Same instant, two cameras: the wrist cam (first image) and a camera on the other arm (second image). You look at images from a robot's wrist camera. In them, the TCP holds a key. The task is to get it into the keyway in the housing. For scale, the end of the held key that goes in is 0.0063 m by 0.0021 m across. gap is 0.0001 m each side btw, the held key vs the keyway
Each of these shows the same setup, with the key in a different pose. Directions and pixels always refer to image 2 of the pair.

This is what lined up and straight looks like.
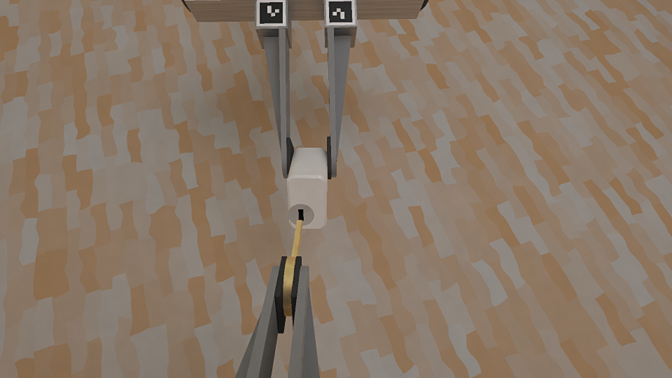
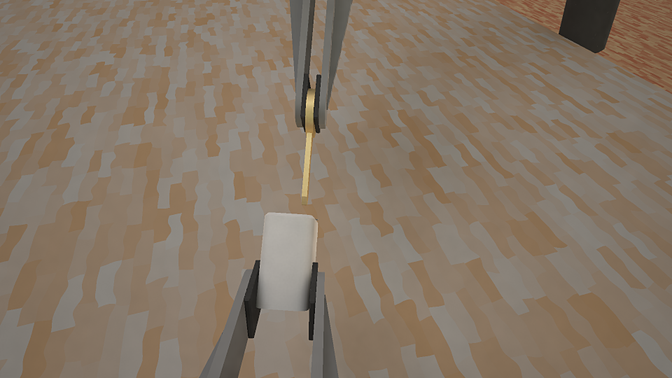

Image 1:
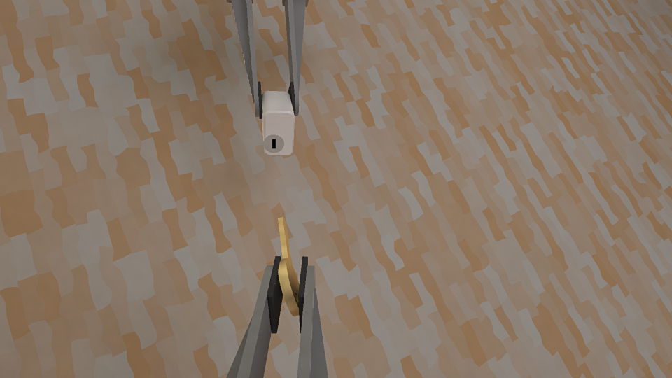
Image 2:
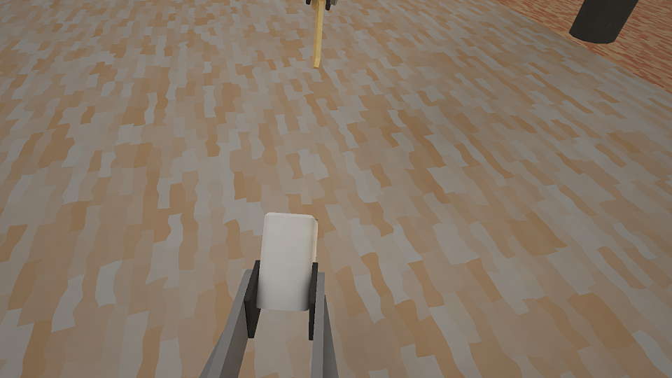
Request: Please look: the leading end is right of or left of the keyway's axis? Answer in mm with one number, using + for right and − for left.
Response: 0.1

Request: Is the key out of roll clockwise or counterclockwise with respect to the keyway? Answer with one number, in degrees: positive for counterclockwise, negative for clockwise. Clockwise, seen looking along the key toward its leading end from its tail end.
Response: 19

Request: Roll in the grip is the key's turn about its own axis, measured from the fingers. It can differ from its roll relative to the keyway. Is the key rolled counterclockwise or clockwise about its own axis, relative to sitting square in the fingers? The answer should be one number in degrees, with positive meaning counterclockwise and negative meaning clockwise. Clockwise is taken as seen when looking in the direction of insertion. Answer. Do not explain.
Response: 14

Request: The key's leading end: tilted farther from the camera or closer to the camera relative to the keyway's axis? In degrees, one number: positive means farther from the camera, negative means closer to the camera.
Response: 3

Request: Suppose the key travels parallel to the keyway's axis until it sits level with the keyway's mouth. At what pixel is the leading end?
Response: (303, 219)

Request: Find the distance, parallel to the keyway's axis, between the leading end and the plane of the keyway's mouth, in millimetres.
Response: 65.9 mm

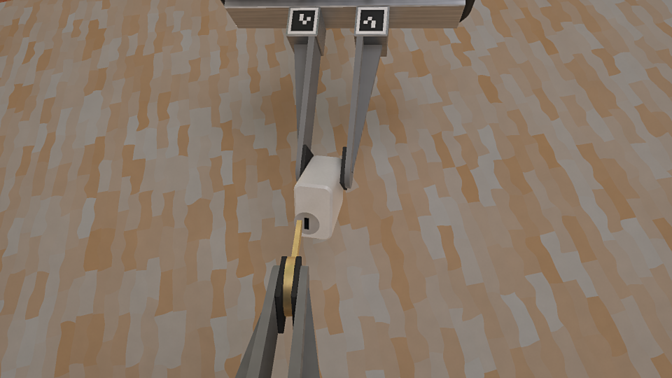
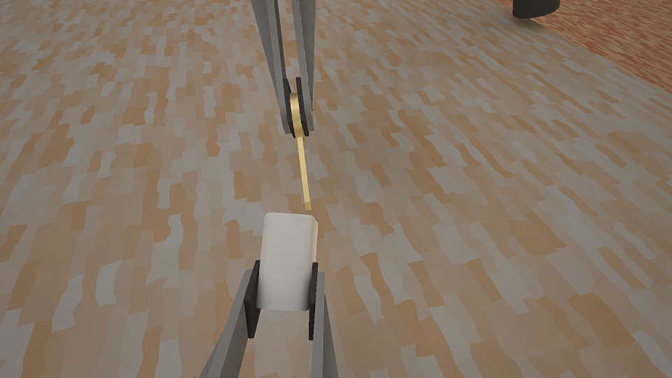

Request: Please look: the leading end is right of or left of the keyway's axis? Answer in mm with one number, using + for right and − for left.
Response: 1.9

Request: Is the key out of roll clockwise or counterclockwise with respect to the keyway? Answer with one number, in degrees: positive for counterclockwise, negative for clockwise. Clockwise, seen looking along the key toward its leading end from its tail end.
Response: 0

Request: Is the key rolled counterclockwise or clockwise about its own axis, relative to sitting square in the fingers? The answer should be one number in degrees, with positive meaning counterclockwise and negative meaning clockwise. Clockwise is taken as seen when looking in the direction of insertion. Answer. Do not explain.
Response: 0

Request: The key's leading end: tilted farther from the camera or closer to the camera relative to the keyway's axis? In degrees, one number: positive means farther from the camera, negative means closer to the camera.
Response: -2

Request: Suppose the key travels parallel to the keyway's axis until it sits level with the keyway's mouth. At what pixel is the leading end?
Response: (308, 218)

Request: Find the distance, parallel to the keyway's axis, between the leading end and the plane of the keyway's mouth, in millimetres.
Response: 3.2 mm
